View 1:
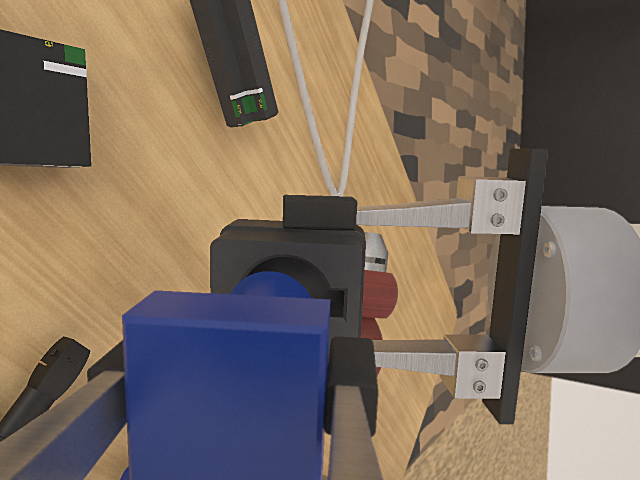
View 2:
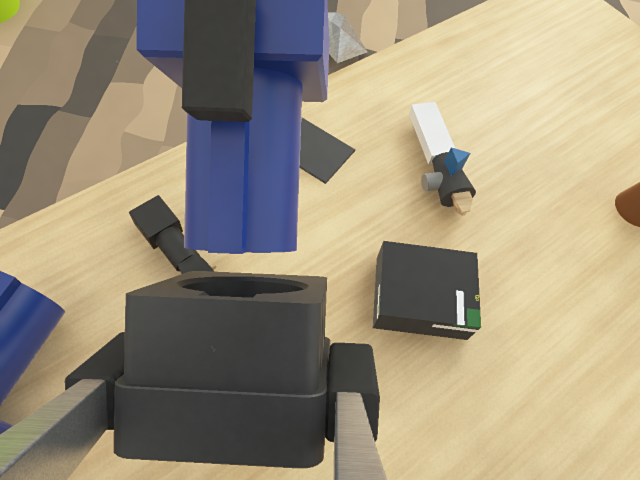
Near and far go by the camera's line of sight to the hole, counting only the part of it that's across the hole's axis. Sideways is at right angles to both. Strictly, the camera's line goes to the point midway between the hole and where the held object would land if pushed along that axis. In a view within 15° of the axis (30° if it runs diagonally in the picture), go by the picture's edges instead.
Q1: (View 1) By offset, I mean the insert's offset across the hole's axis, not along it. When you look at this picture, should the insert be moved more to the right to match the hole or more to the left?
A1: right
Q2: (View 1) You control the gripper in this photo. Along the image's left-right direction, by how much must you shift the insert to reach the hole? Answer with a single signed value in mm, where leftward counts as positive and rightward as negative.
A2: -2 mm
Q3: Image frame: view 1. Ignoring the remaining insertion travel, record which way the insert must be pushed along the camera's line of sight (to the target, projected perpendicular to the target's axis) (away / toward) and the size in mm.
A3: Toward, 2 mm
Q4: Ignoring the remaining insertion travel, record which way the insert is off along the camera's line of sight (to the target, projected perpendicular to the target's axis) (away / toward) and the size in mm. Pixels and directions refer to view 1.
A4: Away, 2 mm
